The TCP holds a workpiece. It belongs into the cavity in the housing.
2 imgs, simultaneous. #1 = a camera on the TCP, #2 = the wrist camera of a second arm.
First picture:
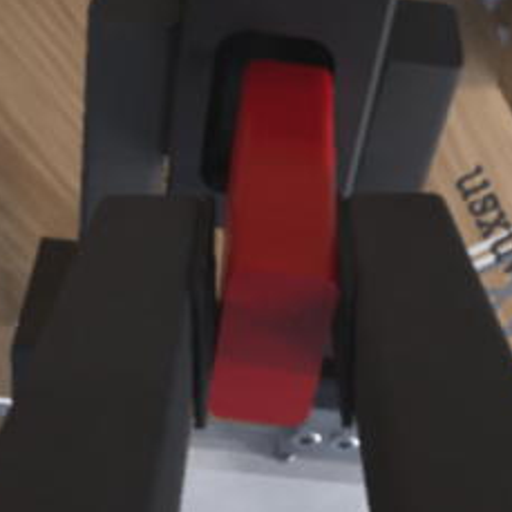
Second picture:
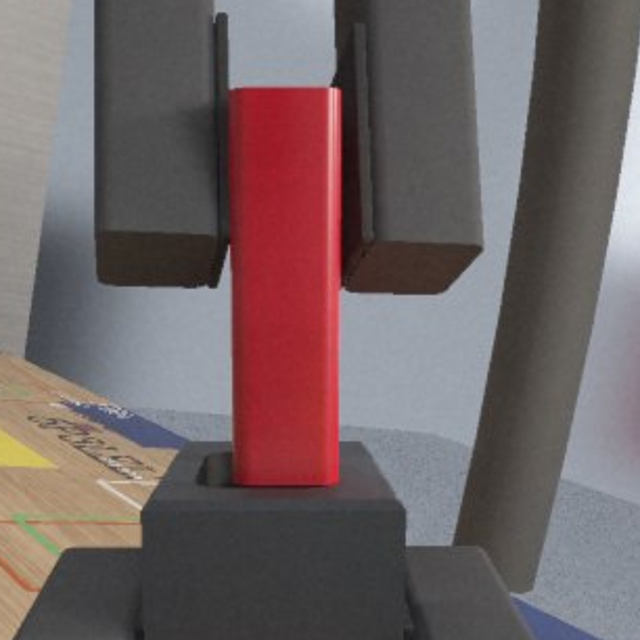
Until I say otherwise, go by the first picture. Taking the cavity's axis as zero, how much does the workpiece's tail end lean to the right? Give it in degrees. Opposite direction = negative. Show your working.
Tip at [278, 133]
30 mm back along its center line: [273, 271]
If it were straight, that would be at [273, 271]
The difference has a component of 0.1 px to the left
At about 7.91 px/mm, that's 0.1 / 7.91 = 0.0 mm
Its tail end leans asin(0.0 / 30) = 0° that way
So: 0
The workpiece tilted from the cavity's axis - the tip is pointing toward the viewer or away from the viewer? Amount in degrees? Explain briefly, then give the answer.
If it were straight, the workpiece would be seen about 36° from end-on
It's seen about 35° from end-on
Its tail end leans 36 - 35 = 1° toward the viewer, so its tip points away from the viewer
So: away, 1°
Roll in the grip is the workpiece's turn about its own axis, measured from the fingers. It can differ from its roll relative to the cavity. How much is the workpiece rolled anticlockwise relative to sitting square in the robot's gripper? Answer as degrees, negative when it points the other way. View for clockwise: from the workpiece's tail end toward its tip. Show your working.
Across its tip, its midline runs from [236, 128] to [319, 139]
Square in the fingers, that would run from [236, 133] to [319, 134]
So it's rolled about 8° clockwise
So: -8
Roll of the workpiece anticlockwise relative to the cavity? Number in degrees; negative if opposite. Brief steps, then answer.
Across its tip, its midline runs from [236, 128] to [319, 139]
Matched to the cavity, that would run from [236, 128] to [319, 139]
So it's rolled about 0°
So: 0
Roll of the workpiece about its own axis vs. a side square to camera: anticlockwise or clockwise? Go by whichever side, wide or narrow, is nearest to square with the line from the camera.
clockwise
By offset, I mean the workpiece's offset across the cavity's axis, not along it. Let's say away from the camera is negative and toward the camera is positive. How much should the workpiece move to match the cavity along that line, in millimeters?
+2.2 mm
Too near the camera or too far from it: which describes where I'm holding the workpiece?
Too far from it.
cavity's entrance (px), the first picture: [265, 120]
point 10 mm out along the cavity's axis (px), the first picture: [263, 161]
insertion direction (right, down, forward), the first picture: [0.00, -0.56, 0.83]
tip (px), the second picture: [284, 468]
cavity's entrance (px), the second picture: [267, 467]
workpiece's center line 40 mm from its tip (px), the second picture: [284, 140]
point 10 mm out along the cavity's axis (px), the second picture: [267, 390]
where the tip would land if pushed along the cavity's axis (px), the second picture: [284, 470]
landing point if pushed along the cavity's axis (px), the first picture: [278, 133]
